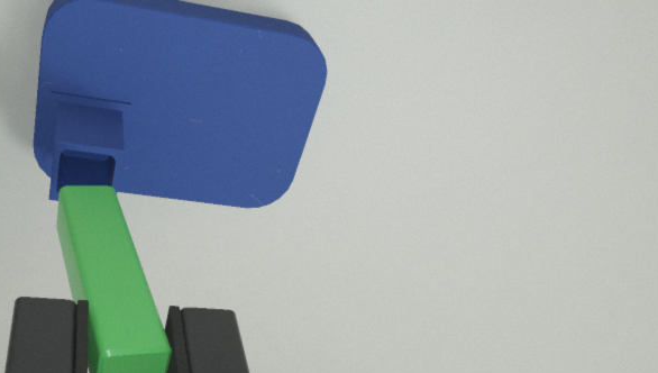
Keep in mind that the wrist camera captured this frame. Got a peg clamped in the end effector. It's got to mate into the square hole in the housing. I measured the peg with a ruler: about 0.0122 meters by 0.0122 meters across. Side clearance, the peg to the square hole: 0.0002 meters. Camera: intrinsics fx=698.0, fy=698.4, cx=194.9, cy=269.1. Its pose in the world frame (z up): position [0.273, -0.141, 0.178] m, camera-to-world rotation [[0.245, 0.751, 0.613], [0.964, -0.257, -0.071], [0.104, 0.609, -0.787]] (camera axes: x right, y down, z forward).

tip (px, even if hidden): [85, 207]
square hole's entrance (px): [85, 176]
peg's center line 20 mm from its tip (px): [101, 263]
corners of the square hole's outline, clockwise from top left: [60, 148], [116, 156], [109, 202], [55, 196]
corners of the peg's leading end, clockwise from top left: [62, 187], [111, 187], [106, 227], [59, 228]
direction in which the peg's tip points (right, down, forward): [-0.27, -0.62, 0.73]
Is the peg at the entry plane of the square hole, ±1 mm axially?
no
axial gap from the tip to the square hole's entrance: 12.3 mm
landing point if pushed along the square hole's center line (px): [86, 179]
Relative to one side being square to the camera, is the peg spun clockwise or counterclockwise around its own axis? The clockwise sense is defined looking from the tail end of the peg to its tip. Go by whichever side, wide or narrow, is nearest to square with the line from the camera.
clockwise
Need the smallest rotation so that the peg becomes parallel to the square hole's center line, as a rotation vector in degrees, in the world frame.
[9, -5, 0]
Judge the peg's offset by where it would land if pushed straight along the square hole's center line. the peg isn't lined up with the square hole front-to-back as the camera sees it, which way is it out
back, away from the camera
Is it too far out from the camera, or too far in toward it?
Too far out from the camera, 0.9 mm.
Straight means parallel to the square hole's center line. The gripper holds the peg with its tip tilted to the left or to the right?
The tip is tilted to the left.
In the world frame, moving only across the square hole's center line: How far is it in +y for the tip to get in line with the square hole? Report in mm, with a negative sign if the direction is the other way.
0.2
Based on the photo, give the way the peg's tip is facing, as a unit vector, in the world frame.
[-0.09, -0.16, -0.98]
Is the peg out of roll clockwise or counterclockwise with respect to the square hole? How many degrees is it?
1.7 deg counterclockwise
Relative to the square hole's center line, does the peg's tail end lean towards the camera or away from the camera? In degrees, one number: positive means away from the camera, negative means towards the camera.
1.2
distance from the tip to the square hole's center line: 0.9 mm
